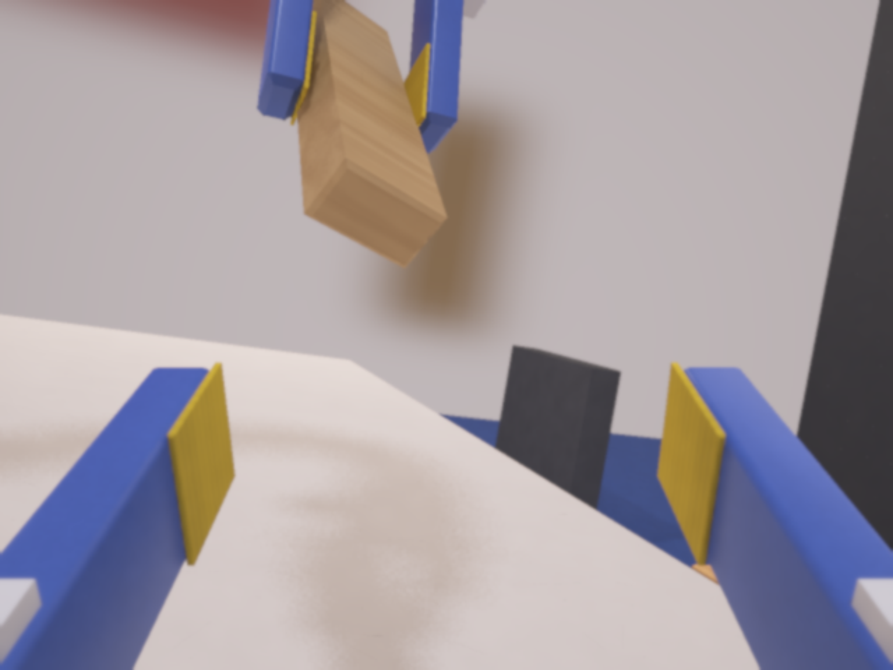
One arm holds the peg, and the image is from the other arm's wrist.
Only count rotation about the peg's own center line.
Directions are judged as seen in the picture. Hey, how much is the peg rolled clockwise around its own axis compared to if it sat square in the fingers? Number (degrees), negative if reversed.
20
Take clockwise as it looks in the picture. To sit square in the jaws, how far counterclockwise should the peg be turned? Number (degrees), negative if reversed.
20
